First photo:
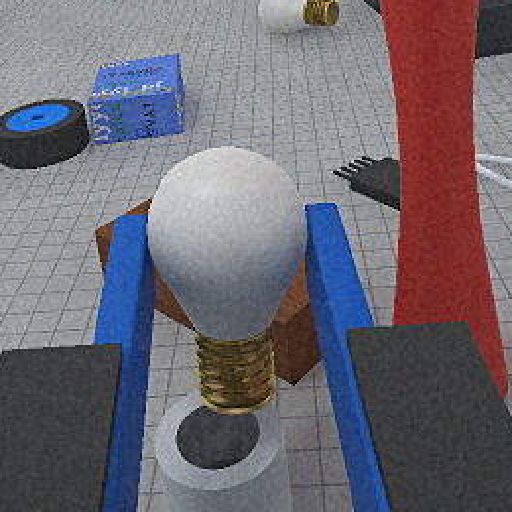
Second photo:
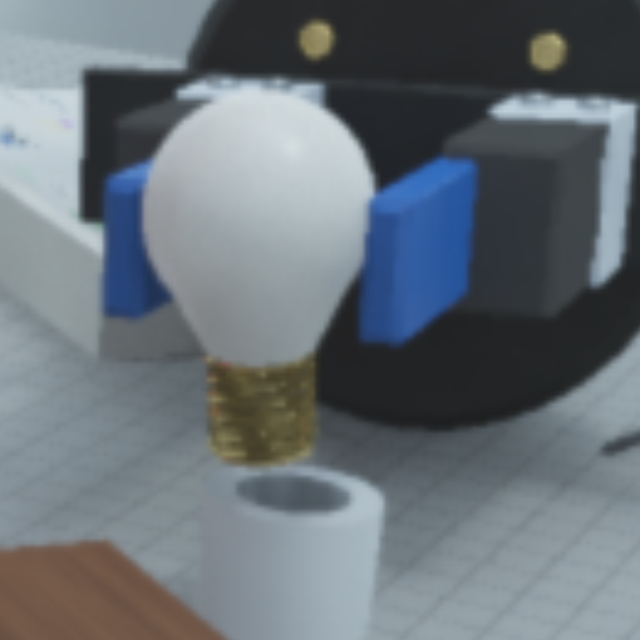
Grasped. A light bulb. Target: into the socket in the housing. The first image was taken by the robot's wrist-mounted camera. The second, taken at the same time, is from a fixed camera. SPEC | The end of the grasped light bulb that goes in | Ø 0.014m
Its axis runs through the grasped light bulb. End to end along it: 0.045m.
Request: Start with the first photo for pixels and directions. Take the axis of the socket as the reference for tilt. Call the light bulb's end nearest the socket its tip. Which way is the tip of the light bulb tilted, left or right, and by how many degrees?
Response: Left, 5 degrees
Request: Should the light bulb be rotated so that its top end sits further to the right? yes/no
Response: no
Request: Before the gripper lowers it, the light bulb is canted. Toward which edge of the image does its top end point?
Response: Right
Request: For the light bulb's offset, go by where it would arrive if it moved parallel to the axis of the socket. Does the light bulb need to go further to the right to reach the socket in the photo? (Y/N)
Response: N
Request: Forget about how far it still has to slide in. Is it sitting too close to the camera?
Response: No
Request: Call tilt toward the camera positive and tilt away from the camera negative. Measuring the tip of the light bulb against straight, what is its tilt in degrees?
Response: +9°
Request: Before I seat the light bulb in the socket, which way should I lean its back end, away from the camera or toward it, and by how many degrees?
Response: Toward the camera, by 9 degrees.
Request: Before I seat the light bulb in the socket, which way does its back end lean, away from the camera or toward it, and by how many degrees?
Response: Away from the camera, by 9 degrees.
